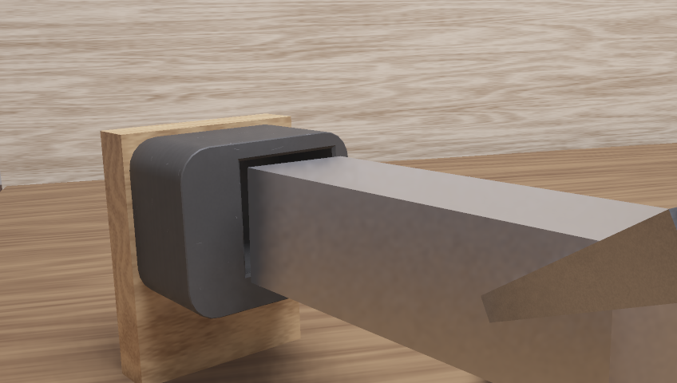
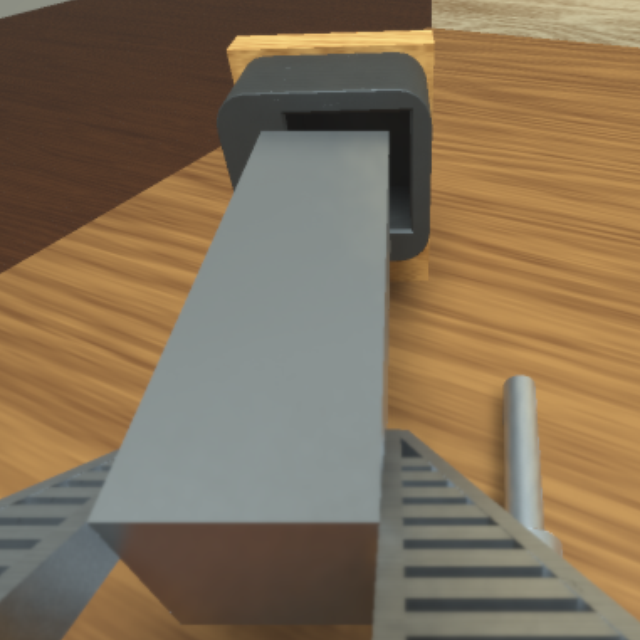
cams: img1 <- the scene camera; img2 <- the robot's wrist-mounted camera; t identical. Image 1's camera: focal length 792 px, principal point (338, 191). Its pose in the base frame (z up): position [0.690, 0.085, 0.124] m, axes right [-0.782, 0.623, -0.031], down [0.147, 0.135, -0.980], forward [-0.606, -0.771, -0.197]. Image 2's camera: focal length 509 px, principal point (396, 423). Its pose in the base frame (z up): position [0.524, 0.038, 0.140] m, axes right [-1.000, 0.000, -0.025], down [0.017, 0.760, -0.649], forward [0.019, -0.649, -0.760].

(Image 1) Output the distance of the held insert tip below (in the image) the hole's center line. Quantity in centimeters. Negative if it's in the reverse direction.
0.20
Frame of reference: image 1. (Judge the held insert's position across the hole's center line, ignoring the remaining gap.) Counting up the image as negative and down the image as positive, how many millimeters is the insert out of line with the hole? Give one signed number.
+2.0 mm
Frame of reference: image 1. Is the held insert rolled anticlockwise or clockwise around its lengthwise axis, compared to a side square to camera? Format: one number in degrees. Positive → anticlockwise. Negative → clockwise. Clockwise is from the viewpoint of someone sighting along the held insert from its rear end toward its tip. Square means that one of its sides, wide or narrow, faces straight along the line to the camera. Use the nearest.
21
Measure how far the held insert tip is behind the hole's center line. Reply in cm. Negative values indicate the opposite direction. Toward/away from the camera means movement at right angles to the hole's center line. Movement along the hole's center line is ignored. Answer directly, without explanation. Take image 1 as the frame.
-0.58
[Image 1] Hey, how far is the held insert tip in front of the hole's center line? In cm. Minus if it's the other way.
0.58
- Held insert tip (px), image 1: (297, 217)
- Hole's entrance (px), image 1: (291, 209)
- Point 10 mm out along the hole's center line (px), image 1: (309, 214)
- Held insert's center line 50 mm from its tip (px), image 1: (402, 246)
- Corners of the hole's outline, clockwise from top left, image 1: (240, 161), (333, 148), (336, 252), (247, 274)
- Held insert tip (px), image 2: (331, 194)
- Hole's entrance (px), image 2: (352, 177)
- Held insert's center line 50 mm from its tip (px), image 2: (314, 288)
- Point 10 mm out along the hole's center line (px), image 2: (351, 192)
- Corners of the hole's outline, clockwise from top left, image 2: (284, 115), (410, 112), (410, 230), (304, 233)
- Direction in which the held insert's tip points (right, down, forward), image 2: [0.00, -0.76, 0.65]
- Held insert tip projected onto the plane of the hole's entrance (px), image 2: (334, 177)
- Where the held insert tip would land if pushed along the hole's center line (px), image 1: (276, 211)
